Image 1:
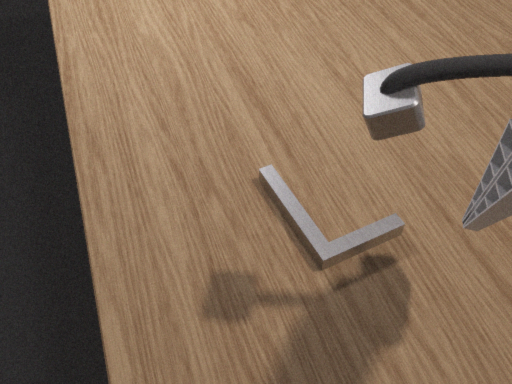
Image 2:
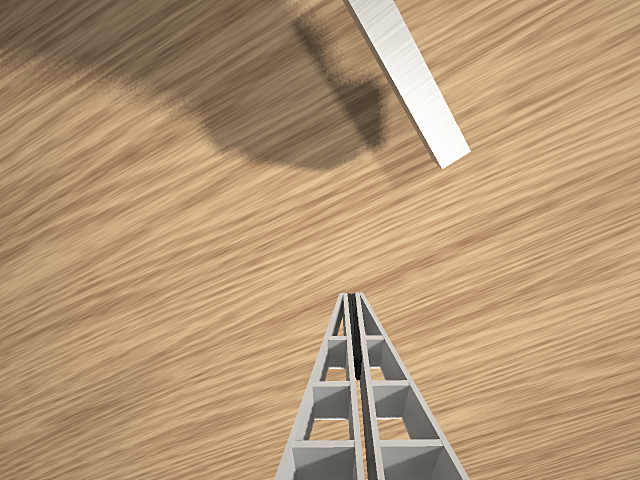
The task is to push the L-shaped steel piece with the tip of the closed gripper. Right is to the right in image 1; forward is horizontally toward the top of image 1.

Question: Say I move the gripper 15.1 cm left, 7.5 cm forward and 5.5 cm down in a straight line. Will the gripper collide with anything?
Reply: No
